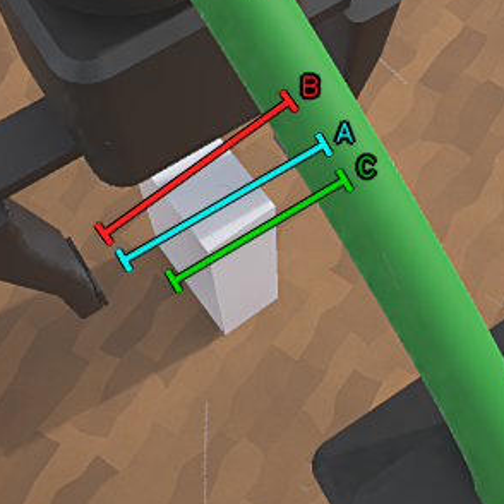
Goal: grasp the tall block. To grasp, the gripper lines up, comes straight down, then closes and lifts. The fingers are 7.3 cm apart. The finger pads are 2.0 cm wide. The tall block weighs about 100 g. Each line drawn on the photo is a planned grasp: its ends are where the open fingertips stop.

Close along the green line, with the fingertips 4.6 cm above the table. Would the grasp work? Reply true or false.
true
